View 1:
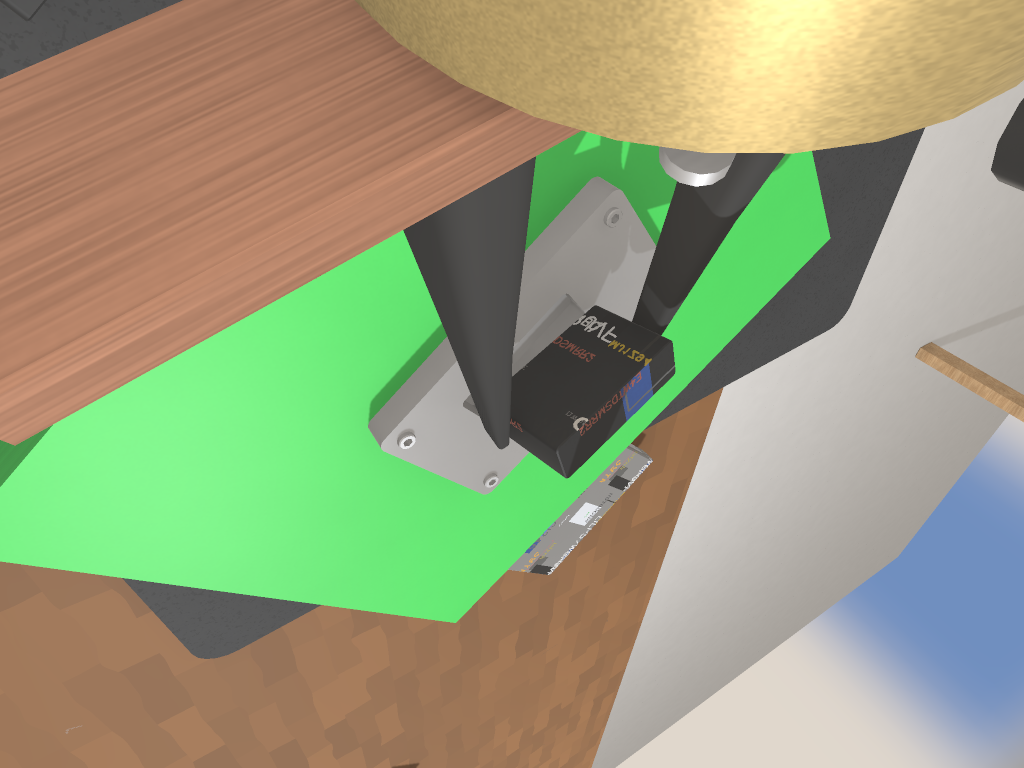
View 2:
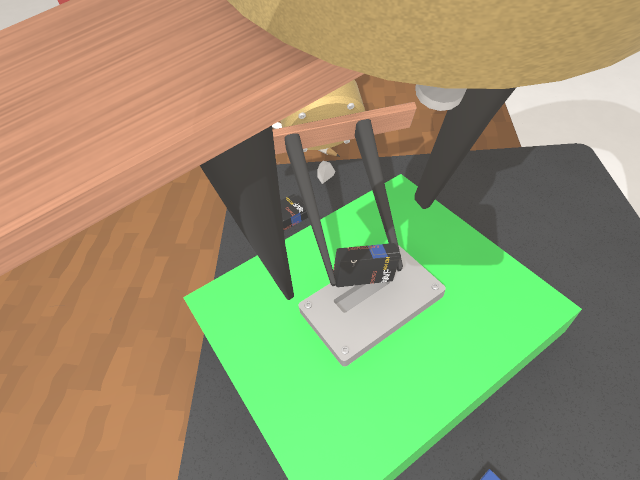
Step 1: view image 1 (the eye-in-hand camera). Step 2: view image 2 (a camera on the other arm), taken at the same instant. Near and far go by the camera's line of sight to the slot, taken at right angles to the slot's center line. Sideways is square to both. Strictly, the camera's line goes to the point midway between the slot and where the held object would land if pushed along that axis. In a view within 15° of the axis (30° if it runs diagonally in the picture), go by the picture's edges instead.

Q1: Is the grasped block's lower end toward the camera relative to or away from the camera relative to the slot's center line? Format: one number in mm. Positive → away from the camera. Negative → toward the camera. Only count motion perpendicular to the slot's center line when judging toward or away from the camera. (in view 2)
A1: 4.3
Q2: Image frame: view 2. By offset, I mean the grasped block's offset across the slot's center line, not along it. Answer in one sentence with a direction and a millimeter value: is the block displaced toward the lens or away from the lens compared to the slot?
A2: It is displaced 4.3 mm away from the lens.
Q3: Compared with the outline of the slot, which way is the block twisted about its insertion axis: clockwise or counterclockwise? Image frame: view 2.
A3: It's twisted clockwise.
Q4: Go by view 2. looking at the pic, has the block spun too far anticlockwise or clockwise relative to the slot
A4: clockwise
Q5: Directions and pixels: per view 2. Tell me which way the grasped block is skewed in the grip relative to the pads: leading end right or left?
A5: left
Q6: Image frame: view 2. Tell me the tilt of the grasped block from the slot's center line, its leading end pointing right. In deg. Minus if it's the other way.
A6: -9
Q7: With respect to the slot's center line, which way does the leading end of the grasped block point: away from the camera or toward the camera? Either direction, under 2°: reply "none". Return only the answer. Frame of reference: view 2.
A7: toward
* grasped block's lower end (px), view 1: (547,365)
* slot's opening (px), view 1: (524,358)
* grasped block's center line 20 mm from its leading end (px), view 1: (607,401)
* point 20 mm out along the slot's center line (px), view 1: (569,404)
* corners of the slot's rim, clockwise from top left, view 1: (566,291), (586,314), (486,420), (460,405)
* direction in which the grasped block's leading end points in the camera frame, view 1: [-0.66, -0.42, 0.62]
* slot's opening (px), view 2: (362,291)
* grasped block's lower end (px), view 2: (362,277)
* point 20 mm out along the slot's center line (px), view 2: (362,273)
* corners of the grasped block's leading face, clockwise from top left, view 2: (332,274), (387,268), (393,281), (336,287)
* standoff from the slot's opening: 9.5 mm
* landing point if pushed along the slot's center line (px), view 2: (362,285)
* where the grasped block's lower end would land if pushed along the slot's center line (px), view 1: (526,345)
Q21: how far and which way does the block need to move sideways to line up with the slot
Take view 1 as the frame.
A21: 2.9 mm left
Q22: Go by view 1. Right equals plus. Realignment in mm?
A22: -2.9 mm
